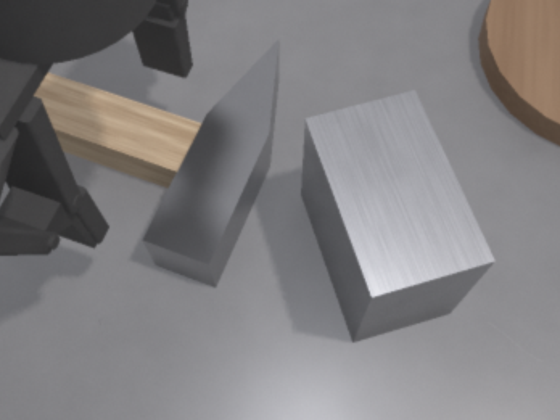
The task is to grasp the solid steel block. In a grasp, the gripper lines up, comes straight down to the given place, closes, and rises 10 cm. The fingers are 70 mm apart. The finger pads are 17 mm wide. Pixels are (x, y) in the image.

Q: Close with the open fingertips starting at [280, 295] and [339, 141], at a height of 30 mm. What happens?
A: A finger hits the solid steel block on the way in.
